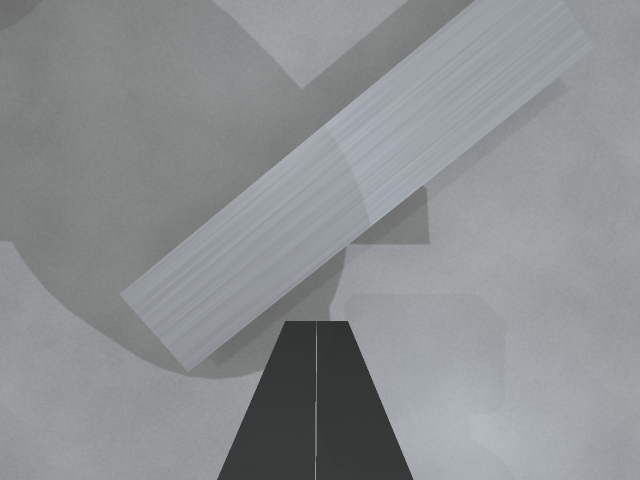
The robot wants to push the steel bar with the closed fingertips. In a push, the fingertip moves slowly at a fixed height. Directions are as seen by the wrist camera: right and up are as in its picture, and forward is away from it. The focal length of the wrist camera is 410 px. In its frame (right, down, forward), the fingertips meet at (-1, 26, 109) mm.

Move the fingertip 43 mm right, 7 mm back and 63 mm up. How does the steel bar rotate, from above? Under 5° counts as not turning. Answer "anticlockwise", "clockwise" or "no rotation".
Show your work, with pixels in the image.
The push goes from (316, 338) to (490, 89).
In the image, it goes mostly up.
The center of mass is at (347, 176).
The push's line passes right of the center of mass.
Pushing up, right of the center of mass, turns it counterclockwise.
Answer: anticlockwise

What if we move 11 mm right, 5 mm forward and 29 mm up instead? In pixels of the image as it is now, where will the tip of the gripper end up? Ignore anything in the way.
(355, 228)
